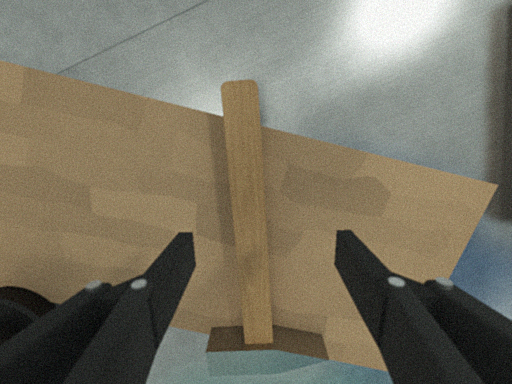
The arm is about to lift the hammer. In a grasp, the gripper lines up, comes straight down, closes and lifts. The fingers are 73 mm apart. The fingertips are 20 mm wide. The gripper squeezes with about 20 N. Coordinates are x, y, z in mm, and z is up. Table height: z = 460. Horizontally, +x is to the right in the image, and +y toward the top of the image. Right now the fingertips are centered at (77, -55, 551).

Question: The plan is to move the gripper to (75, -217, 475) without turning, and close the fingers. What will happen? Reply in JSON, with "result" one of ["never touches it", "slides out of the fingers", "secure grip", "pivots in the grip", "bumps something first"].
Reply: {"result": "bumps something first"}
